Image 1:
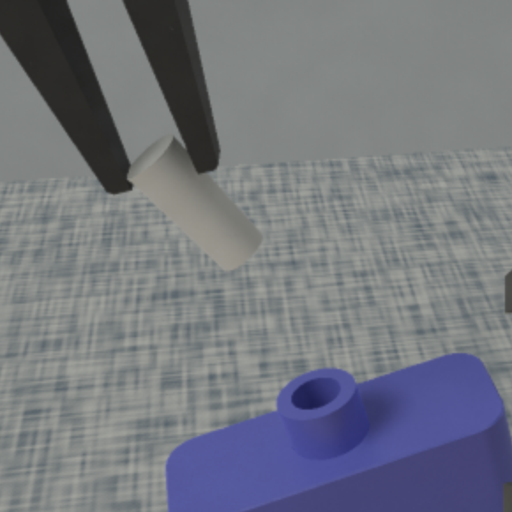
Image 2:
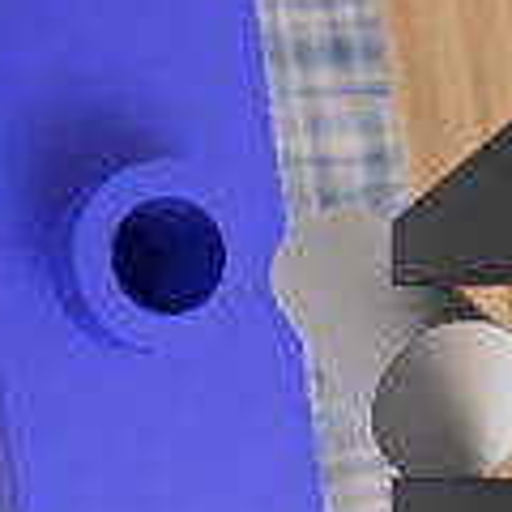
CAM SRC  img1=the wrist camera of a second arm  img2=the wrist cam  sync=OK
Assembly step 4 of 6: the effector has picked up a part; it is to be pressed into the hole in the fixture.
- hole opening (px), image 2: (168, 256)
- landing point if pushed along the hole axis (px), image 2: (196, 291)
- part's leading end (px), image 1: (242, 251)
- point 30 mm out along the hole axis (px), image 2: (264, 234)
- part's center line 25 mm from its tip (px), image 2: (451, 399)
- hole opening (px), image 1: (315, 393)
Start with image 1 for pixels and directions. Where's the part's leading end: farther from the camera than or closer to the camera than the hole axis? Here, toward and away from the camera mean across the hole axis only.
closer
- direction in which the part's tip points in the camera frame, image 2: [-0.31, -0.42, 0.85]
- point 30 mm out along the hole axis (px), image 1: (274, 281)
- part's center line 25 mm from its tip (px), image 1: (152, 159)
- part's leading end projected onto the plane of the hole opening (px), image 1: (301, 404)
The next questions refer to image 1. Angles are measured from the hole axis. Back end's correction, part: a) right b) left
a
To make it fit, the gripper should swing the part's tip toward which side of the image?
Left
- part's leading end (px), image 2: (336, 270)
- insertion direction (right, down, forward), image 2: [-0.35, -0.02, 0.94]
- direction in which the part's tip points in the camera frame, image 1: [0.56, 0.61, 0.56]
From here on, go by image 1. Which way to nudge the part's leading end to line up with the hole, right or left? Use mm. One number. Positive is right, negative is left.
4
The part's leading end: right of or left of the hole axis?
left
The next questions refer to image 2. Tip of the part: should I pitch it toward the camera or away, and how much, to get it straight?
Toward, 5°
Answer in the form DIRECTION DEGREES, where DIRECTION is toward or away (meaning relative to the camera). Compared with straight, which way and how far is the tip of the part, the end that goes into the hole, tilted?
away 5
